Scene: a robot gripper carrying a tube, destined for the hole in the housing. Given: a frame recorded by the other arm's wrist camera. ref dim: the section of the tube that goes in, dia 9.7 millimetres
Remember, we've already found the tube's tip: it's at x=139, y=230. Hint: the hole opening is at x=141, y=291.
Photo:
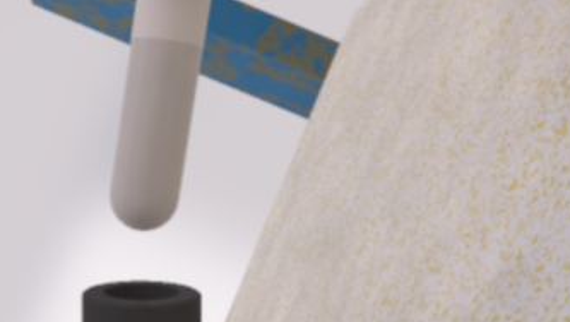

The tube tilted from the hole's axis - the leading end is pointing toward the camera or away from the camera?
toward
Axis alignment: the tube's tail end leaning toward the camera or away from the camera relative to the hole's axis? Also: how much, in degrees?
away, 4°
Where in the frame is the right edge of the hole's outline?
x=180, y=292
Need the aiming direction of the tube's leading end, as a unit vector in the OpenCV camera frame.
[-0.14, 0.98, 0.13]
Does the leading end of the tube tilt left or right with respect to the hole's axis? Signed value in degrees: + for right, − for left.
-8
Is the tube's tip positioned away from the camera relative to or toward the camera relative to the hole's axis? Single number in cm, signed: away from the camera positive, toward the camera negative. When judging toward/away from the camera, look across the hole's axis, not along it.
0.31
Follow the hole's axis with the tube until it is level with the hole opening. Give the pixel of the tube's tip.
x=138, y=287
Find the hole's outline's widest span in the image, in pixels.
77 px
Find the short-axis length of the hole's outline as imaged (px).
16 px
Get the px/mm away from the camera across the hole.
1.6
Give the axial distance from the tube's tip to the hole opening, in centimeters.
0.80 cm
